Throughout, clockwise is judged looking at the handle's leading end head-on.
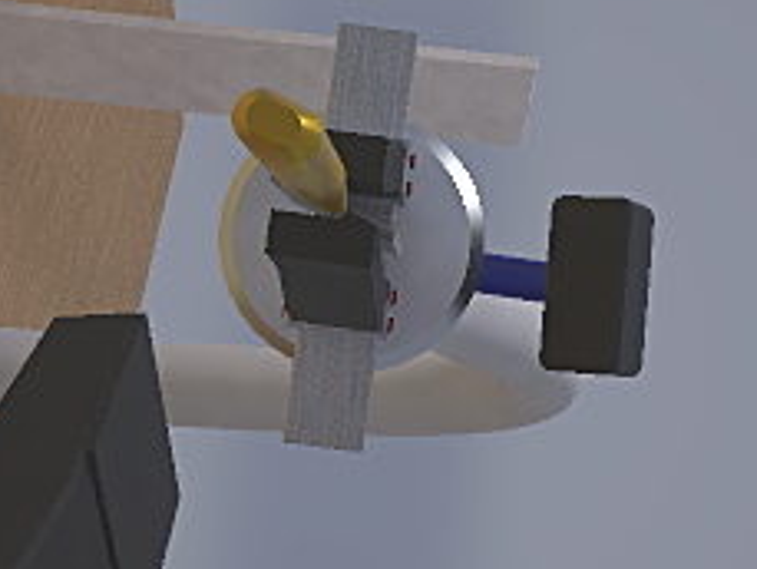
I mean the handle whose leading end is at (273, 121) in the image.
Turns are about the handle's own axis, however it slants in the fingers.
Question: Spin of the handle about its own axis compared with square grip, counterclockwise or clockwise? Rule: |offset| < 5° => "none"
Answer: clockwise
